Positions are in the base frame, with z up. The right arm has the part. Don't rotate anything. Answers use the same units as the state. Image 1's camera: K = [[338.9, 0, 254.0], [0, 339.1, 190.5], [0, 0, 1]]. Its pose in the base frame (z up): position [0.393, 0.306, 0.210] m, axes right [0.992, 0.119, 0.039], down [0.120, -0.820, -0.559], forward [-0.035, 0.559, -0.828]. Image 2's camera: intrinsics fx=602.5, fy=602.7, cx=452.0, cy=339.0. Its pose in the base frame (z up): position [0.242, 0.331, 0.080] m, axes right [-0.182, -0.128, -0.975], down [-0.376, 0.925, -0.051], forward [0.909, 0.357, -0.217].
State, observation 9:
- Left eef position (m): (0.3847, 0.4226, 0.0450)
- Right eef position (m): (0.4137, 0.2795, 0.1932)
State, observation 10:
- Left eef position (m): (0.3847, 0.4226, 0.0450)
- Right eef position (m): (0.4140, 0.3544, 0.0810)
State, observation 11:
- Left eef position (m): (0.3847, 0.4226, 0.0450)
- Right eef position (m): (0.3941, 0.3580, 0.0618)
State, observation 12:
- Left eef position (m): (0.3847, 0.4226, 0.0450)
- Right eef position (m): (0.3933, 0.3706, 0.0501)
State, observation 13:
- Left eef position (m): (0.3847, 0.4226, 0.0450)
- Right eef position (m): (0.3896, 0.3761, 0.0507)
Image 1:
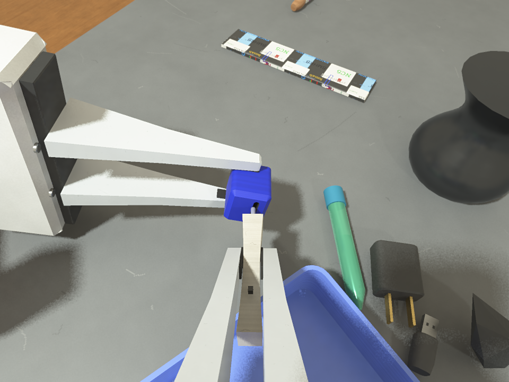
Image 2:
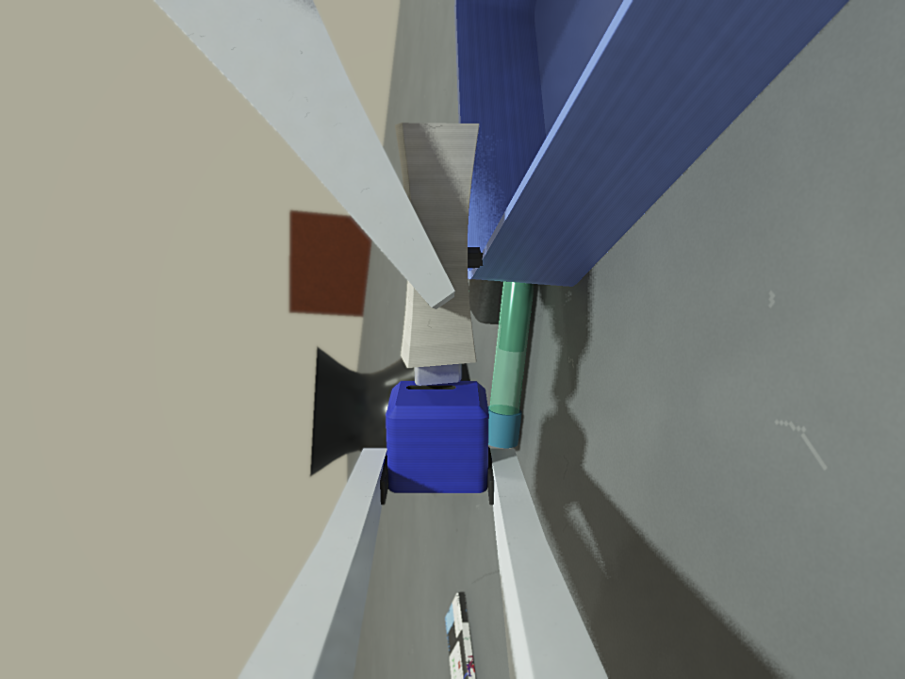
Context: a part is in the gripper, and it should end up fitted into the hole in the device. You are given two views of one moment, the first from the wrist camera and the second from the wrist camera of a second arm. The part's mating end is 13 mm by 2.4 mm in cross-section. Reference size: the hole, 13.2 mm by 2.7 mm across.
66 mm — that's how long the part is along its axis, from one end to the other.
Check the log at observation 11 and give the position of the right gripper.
(0.3941, 0.3580, 0.0618)
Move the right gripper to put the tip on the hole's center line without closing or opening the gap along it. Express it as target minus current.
(0.0004, 0.0003, 0.0019)
